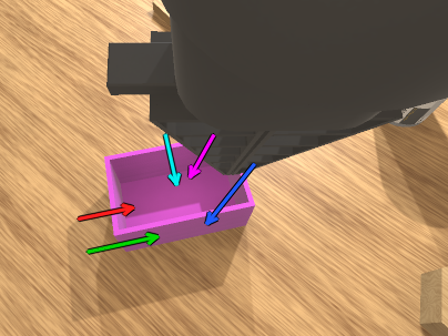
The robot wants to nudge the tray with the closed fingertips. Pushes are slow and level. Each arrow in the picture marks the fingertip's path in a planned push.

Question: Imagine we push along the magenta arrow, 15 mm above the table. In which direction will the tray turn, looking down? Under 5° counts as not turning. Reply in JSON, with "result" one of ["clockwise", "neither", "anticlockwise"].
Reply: {"result": "clockwise"}
